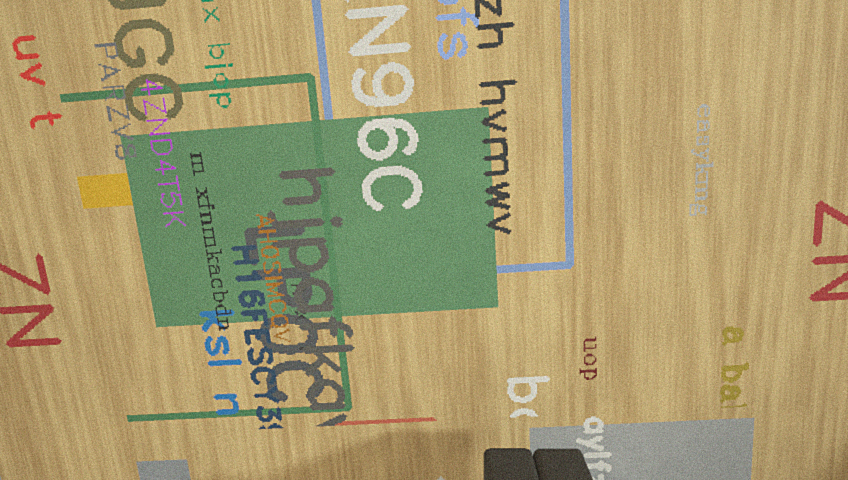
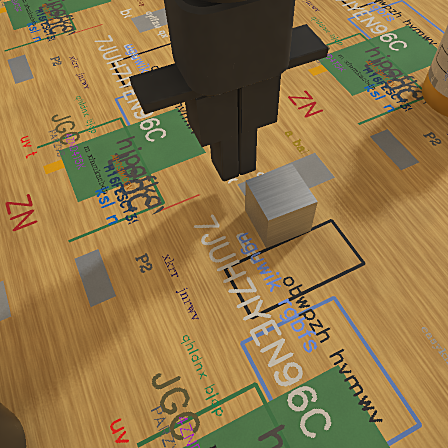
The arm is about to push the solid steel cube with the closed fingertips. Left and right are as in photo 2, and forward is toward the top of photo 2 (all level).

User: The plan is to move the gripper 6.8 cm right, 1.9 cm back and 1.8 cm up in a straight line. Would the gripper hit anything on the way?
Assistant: Yes
